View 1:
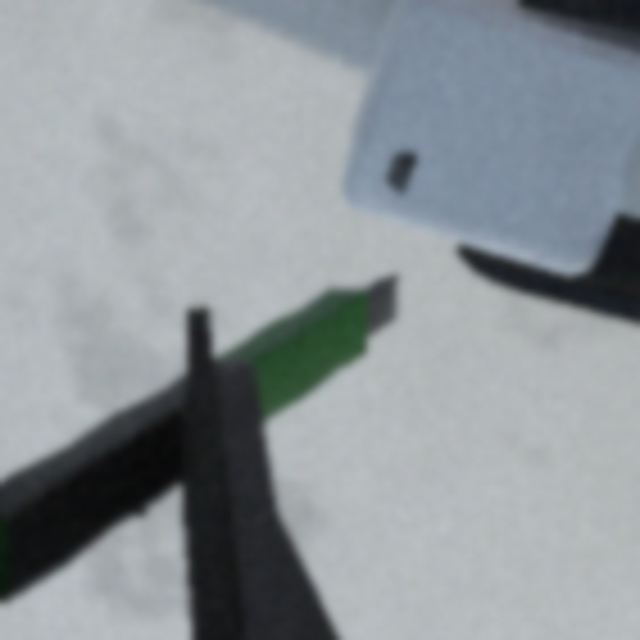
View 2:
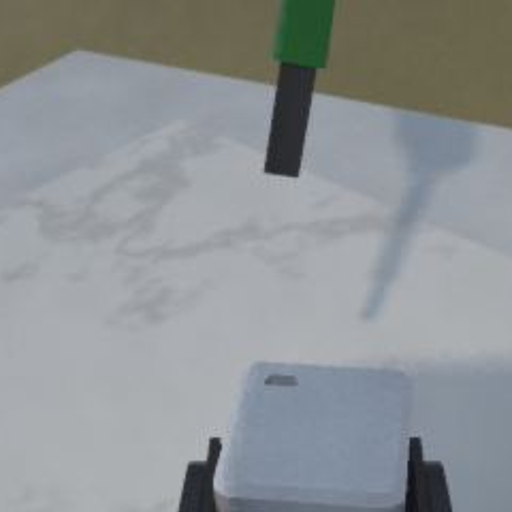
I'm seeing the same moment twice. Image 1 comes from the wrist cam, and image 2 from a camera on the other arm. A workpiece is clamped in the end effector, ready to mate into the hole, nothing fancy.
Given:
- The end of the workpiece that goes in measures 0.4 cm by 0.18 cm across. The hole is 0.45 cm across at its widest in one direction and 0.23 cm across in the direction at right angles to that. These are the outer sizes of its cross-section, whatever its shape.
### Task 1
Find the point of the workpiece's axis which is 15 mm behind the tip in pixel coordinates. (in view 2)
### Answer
(303, 24)
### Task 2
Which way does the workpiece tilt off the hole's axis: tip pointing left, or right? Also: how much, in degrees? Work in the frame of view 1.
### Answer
Right, 15.6 degrees
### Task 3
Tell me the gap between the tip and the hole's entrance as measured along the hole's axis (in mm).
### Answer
28.7 mm
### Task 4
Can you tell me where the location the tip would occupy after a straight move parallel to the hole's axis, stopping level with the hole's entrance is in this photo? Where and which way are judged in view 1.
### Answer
(403, 164)
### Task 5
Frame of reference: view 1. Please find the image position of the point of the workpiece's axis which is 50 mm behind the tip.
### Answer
(158, 443)
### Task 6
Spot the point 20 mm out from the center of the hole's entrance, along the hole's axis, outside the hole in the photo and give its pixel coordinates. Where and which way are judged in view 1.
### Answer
(389, 259)
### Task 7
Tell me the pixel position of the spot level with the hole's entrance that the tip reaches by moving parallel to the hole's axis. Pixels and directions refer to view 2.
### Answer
(287, 380)
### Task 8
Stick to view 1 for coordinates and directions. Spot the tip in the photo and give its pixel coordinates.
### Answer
(388, 295)
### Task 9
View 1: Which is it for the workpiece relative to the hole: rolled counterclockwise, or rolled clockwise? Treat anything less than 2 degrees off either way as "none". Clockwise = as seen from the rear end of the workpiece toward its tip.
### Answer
Counterclockwise
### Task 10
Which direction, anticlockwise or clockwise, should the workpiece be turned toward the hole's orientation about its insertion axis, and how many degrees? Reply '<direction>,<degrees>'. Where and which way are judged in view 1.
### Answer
clockwise,19.8
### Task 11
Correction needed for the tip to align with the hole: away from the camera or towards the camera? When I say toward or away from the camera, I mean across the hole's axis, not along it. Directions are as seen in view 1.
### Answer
Away
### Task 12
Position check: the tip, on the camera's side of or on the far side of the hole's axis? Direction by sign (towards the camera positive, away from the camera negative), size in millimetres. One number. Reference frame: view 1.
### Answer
0.8
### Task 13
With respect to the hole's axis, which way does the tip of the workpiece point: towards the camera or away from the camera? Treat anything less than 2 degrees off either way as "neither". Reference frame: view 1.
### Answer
Away
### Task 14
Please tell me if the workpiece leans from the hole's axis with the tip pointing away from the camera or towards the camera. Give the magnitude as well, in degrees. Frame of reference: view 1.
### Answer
Away, 13.1 degrees
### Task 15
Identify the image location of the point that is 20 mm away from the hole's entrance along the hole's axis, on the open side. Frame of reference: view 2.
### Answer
(275, 244)
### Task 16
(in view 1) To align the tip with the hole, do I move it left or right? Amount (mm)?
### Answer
Left, 0.2 mm
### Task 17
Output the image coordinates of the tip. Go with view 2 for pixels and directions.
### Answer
(279, 174)
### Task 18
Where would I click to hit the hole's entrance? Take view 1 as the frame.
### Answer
(400, 171)
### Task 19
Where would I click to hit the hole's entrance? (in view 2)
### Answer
(281, 380)
